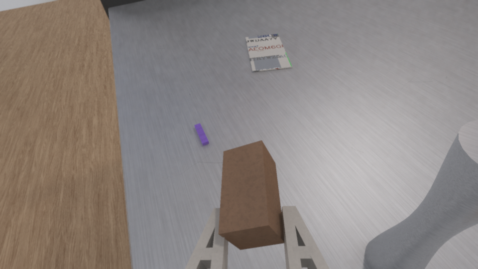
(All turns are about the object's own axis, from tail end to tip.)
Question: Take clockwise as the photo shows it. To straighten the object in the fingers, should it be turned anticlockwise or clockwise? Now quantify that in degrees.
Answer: 20° clockwise
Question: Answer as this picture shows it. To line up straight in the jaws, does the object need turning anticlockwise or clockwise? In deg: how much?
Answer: 20° clockwise
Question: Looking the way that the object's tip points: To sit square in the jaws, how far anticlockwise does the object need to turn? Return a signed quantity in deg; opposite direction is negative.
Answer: -20
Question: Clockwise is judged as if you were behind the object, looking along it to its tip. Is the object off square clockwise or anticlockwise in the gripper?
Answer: Anticlockwise
